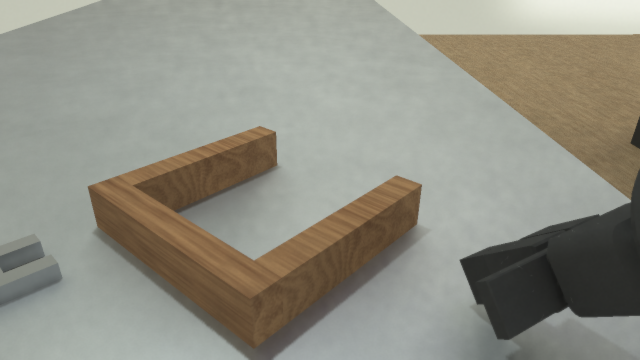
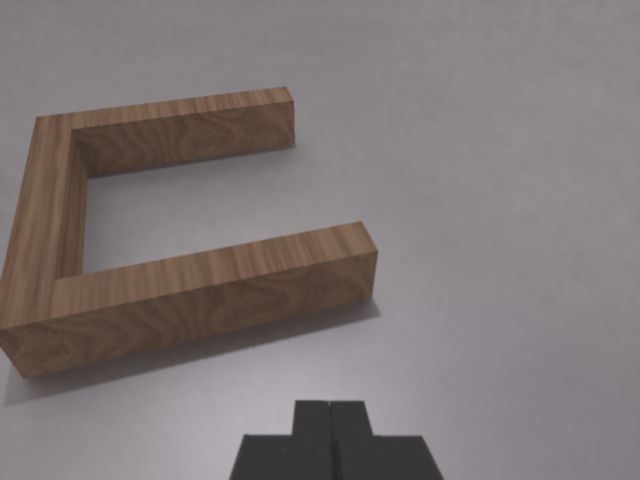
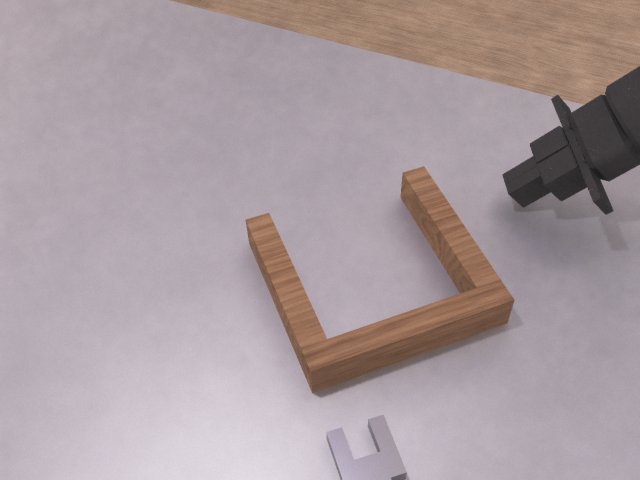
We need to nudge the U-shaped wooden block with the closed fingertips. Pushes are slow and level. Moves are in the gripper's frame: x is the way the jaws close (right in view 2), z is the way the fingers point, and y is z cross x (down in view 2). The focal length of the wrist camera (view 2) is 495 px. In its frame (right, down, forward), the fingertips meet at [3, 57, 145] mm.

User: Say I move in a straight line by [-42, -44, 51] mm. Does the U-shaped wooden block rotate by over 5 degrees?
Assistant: No.

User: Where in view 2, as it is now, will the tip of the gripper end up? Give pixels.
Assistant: [220, 268]
